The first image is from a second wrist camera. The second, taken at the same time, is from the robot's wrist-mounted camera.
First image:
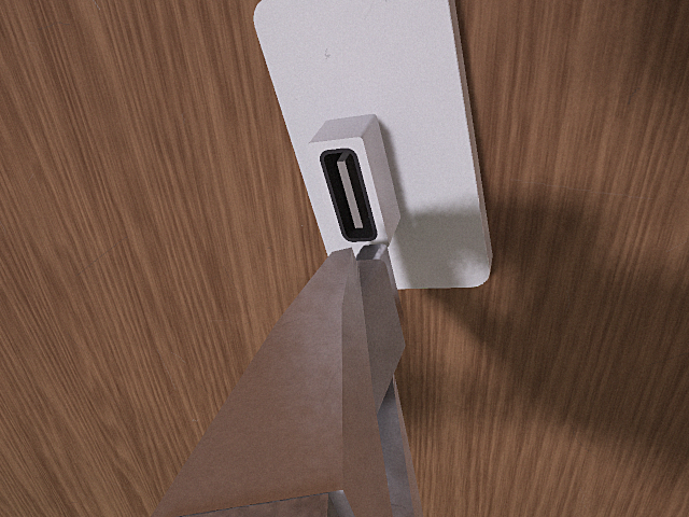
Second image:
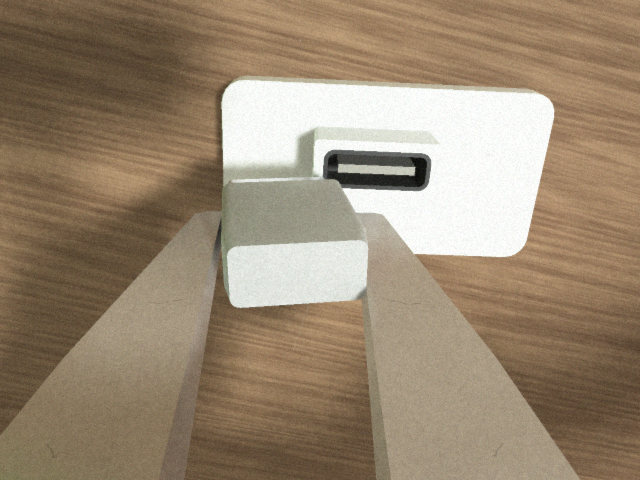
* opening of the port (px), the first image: (349, 197)
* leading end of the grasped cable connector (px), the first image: (383, 284)
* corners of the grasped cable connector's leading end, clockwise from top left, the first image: (360, 245), (386, 242), (405, 322), (380, 323)
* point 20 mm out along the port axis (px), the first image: (324, 241)
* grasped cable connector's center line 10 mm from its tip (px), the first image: (372, 304)
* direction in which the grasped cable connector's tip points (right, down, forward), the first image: [0.32, -0.46, 0.83]
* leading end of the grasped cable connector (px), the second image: (278, 191)
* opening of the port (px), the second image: (376, 170)
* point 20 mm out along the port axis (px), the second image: (387, 199)
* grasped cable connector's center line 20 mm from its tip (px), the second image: (286, 223)
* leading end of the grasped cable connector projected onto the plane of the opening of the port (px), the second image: (279, 185)
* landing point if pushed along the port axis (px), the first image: (387, 273)
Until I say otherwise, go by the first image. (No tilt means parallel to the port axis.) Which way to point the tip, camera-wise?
Toward the camera.
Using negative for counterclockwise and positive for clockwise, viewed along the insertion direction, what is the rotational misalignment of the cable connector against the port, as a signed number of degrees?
-2°
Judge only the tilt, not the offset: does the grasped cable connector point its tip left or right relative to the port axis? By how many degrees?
right, 5°
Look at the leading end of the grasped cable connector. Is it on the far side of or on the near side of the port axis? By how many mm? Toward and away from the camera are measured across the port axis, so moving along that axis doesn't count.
far side, 17.2 mm
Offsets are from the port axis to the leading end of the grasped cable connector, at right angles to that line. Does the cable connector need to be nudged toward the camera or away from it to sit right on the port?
Toward it
